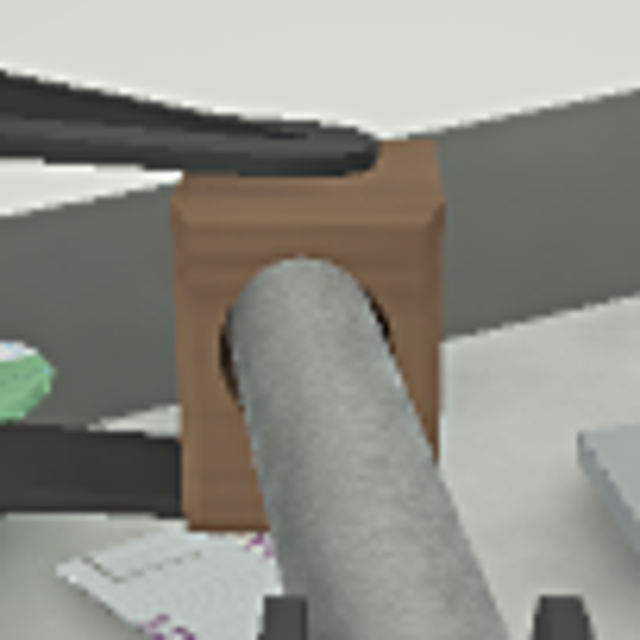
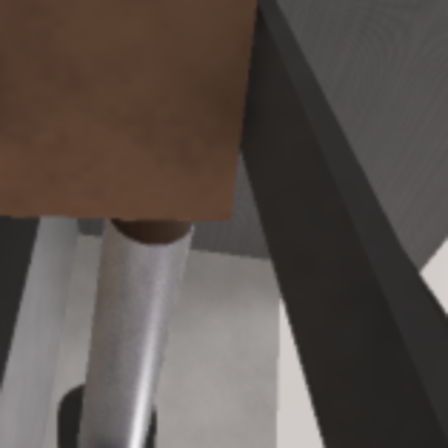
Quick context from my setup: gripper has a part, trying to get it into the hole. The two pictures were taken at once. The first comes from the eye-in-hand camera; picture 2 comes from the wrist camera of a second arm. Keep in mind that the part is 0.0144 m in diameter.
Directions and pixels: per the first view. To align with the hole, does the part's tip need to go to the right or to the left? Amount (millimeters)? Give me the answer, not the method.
0 mm

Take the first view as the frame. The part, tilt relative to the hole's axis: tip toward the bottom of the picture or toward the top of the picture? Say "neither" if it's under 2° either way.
Up

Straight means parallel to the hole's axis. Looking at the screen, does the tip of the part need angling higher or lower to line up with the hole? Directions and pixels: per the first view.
Lower

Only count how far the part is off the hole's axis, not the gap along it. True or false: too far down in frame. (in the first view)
False

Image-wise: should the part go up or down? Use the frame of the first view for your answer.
Down

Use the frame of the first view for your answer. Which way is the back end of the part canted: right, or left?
It's canted right.

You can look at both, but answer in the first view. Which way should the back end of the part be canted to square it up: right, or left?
It should be canted left.

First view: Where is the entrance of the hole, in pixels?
(306,354)

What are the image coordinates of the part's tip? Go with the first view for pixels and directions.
(301,330)

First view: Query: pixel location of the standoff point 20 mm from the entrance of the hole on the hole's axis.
(300,412)

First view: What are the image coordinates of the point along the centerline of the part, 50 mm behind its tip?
(368,545)

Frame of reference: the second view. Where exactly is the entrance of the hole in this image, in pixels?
(122,165)

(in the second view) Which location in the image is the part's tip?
(151,208)

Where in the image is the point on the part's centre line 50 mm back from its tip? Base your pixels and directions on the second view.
(123,370)

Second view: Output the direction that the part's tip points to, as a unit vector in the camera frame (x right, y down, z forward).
[0.06, -0.76, -0.65]

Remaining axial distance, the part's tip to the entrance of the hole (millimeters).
9 mm

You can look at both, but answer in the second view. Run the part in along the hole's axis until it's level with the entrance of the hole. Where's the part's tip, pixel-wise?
(153,167)

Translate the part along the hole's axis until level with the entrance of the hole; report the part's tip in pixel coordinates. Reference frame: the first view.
(304,308)
